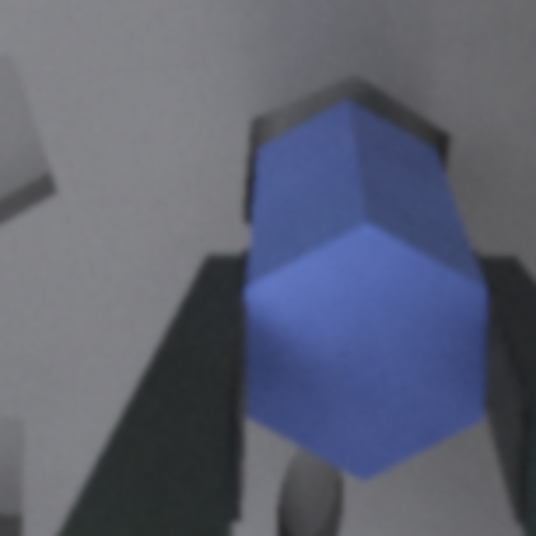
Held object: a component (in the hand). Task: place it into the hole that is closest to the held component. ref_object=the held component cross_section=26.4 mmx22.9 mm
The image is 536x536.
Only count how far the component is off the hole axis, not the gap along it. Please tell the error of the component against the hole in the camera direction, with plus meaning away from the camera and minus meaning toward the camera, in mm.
-1.0 mm
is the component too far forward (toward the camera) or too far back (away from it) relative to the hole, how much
too far forward, 1.0 mm
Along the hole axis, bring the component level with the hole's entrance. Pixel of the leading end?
[344, 172]
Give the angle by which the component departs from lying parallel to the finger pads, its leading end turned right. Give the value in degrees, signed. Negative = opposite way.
0
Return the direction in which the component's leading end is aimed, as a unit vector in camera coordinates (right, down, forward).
[0.03, -0.16, 0.99]
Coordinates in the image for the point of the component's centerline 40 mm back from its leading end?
[362, 327]
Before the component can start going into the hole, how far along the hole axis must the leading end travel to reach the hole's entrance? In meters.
0.0072 m
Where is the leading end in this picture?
[346, 198]
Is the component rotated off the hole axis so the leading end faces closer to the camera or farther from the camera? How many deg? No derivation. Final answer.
farther, 10°
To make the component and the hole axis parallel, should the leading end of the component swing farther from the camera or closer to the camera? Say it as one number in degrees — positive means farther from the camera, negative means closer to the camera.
-10
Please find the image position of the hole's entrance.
[345, 178]
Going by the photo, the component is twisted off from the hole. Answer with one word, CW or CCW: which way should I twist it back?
CW
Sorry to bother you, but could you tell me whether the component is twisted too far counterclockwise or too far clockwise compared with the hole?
Counterclockwise
